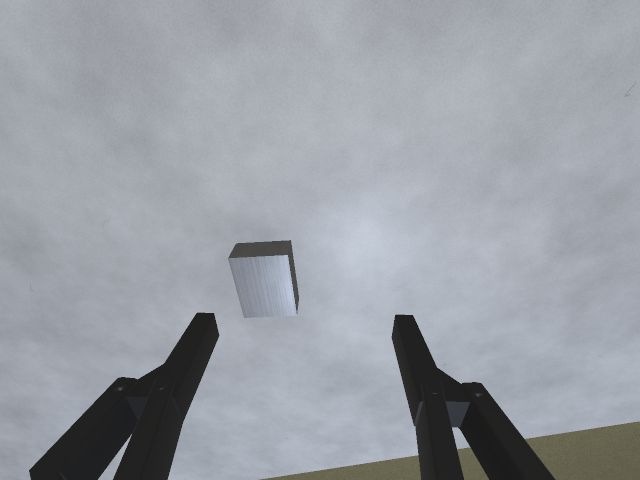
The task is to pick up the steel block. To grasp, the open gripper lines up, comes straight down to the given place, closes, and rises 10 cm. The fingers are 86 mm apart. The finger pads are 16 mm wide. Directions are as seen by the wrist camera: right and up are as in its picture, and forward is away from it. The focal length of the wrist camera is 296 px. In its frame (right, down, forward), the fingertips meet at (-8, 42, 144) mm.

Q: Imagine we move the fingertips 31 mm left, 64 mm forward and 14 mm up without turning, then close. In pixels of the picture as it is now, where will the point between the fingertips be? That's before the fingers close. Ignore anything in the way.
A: (265, 279)

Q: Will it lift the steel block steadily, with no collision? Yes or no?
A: Yes

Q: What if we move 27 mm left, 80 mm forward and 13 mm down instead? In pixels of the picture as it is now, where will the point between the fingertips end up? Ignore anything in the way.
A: (274, 313)

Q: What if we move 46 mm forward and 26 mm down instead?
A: (308, 345)

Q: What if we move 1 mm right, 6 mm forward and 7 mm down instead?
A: (307, 336)

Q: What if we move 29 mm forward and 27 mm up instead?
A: (307, 265)

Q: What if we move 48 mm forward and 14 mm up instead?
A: (308, 282)

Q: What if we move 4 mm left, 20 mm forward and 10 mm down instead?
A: (299, 334)
